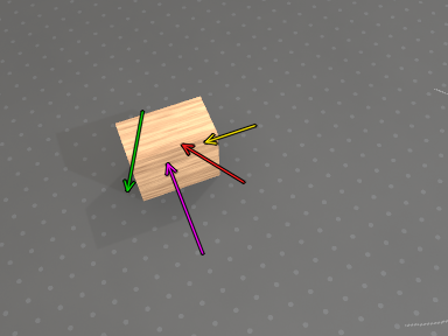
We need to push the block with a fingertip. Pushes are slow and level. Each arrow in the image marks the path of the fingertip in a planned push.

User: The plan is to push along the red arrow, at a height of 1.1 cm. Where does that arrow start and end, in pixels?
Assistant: From [243, 182] to [182, 145]

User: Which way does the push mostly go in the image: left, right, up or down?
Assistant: left

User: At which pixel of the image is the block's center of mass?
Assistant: [170, 150]

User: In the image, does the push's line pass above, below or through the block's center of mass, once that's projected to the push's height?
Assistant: Above it

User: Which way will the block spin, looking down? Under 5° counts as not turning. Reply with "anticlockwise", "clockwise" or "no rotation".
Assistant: anticlockwise
